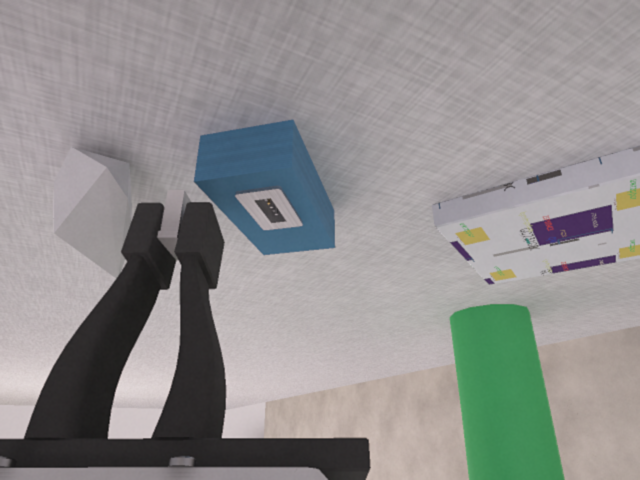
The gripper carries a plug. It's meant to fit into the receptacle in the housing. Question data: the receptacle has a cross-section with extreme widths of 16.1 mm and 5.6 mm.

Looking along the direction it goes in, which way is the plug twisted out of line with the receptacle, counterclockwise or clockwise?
It's twisted 13° clockwise out of line.

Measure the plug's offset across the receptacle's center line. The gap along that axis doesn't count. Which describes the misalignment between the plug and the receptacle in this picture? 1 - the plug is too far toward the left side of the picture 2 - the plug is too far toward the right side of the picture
1
